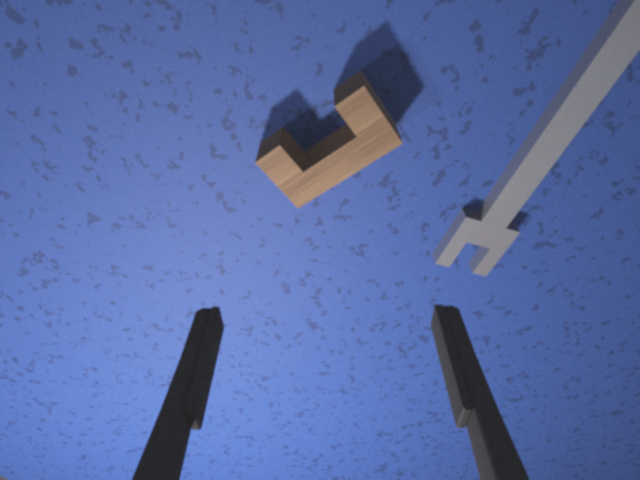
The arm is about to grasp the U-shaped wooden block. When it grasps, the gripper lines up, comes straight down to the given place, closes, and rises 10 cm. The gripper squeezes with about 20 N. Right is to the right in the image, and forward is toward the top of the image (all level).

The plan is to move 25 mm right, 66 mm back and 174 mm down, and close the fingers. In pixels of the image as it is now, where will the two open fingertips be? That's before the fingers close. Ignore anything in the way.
(316, 189) and (403, 188)

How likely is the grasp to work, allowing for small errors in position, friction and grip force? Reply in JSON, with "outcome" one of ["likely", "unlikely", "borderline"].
{"outcome": "unlikely"}

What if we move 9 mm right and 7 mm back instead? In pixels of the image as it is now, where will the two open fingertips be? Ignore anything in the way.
(253, 332) and (456, 330)

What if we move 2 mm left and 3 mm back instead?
(218, 323) and (425, 321)

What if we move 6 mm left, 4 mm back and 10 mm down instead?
(210, 299) and (404, 297)

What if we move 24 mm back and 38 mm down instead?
(248, 283) and (402, 281)

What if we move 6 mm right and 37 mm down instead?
(257, 236) and (427, 234)

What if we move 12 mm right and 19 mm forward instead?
(259, 269) and (491, 266)

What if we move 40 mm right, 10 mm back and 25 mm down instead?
(351, 280) and (526, 278)

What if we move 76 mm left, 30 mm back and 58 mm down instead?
(84, 260) and (222, 259)
